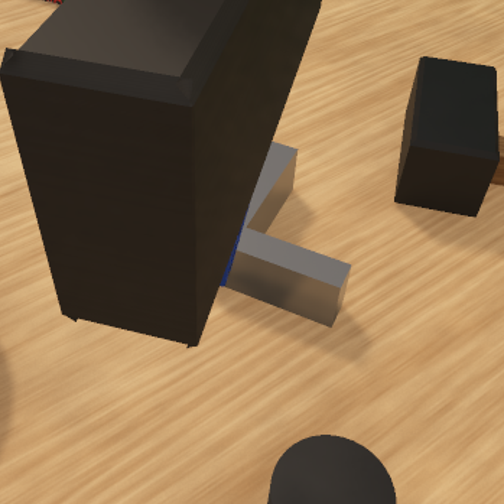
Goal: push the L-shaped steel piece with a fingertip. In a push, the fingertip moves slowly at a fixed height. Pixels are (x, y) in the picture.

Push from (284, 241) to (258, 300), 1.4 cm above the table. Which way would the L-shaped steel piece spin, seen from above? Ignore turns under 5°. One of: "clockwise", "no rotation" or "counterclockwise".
clockwise
